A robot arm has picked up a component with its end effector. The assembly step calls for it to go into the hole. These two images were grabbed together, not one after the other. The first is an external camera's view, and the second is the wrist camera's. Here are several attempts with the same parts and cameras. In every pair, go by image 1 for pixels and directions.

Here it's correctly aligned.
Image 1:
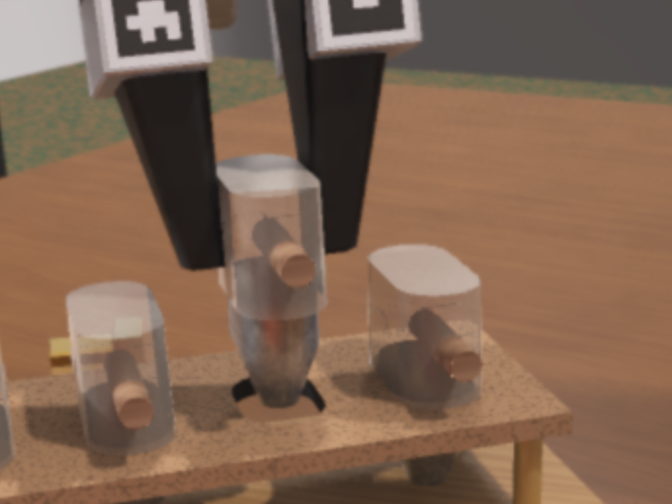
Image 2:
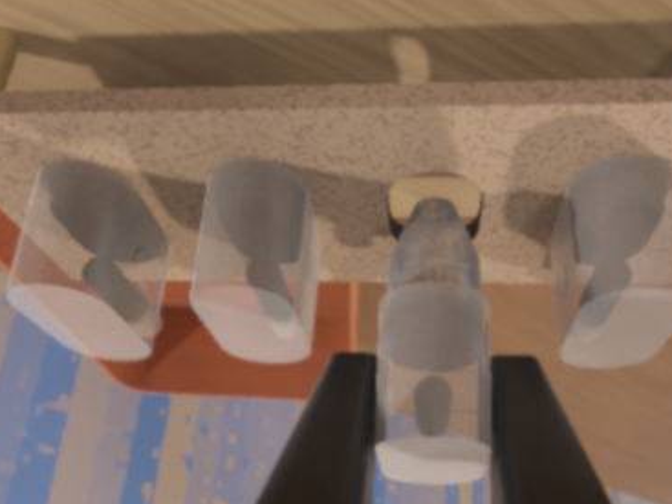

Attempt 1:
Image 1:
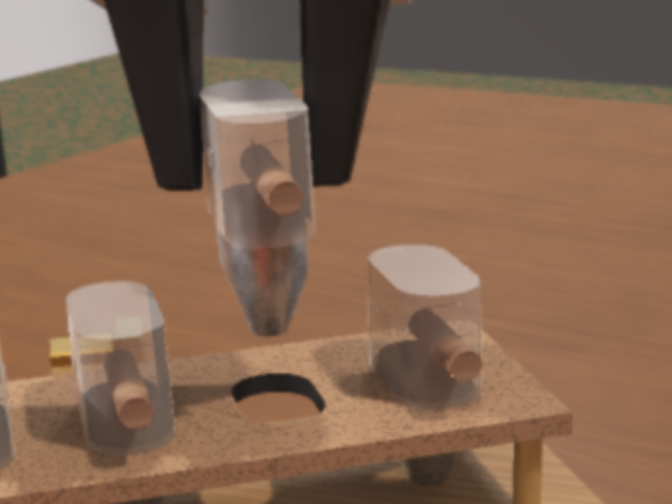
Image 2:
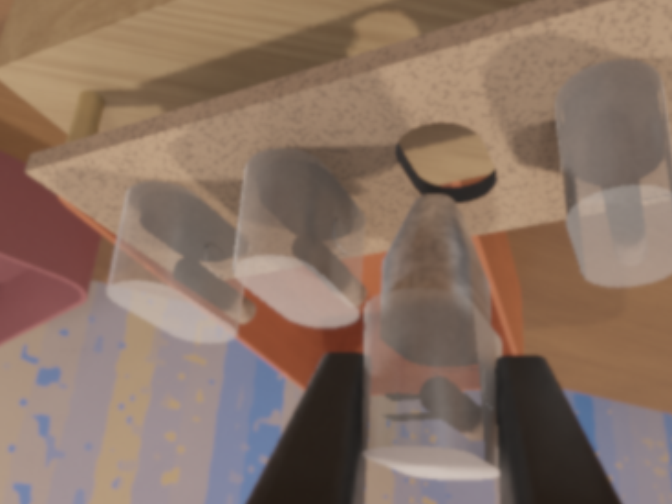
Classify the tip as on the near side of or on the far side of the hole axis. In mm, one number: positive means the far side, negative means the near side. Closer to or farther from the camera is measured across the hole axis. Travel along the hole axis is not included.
+4.9

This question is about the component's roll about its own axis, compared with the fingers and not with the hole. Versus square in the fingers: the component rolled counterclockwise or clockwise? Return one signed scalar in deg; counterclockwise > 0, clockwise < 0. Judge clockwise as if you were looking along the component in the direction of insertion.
+19

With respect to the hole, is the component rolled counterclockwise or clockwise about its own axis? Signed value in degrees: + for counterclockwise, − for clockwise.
0

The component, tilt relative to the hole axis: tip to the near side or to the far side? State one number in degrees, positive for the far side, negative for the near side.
+3

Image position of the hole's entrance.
[277, 397]

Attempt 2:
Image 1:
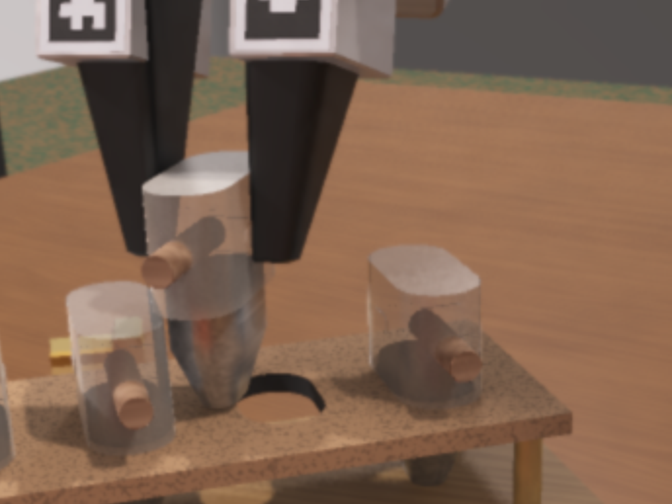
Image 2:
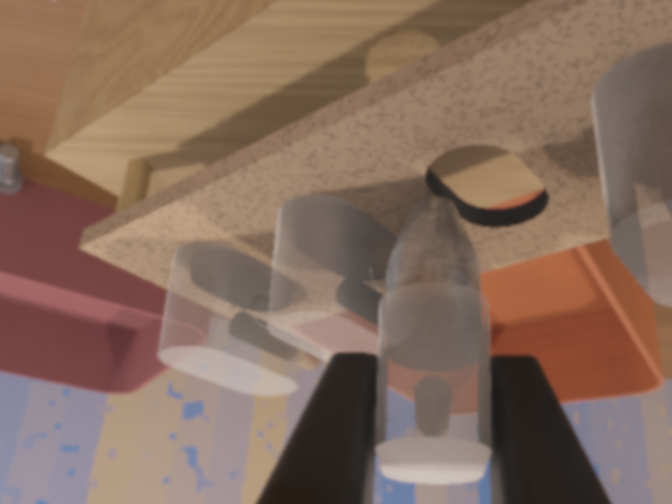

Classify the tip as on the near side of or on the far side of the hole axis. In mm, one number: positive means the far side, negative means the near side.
-1.3

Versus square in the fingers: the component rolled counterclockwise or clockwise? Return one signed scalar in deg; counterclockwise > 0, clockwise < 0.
0

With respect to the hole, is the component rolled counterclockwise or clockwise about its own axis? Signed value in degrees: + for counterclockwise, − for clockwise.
-33

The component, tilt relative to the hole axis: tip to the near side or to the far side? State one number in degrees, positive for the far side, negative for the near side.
0

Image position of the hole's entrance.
[277, 397]
